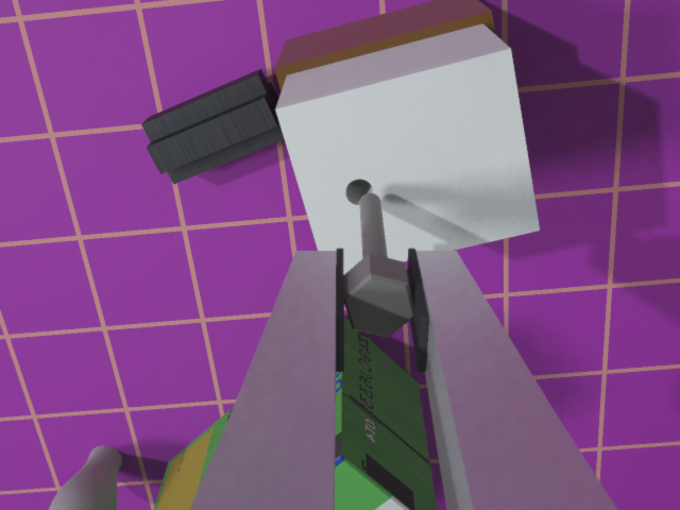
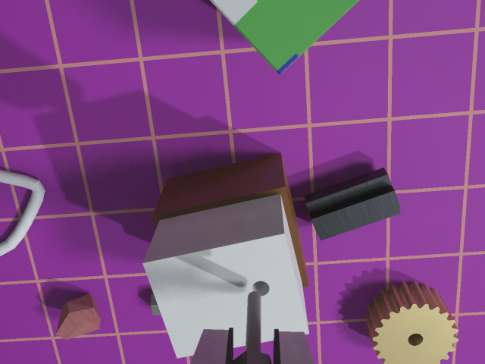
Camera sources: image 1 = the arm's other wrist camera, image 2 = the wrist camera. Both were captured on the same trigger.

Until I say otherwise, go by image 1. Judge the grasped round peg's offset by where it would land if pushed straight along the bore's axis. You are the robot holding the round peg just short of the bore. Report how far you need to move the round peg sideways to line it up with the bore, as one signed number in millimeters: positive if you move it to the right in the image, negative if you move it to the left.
-2 mm
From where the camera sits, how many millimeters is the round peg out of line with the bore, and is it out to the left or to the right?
2 mm, to the right
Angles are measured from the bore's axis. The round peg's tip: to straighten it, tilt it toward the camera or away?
Away, by 2°.
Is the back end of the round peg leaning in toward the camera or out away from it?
away
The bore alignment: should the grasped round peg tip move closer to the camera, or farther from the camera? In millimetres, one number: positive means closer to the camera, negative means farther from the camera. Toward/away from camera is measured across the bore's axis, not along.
0
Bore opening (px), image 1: (359, 192)
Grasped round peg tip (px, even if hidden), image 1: (370, 202)
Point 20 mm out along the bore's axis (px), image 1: (361, 228)
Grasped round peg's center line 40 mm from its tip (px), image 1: (378, 297)
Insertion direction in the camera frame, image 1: [0.01, -0.43, 0.90]
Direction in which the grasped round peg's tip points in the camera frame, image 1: [0.00, -0.46, 0.89]
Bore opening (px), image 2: (260, 288)
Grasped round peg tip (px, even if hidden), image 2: (254, 296)
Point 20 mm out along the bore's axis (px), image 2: (261, 324)
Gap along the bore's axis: 5 mm
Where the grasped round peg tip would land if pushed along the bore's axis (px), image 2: (254, 287)
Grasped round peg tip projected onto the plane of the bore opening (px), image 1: (369, 193)
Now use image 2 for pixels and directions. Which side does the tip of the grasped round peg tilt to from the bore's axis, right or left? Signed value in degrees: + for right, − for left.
0
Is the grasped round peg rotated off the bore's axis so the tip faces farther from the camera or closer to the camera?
Farther
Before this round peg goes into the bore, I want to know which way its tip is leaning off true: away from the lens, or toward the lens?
Away from the lens
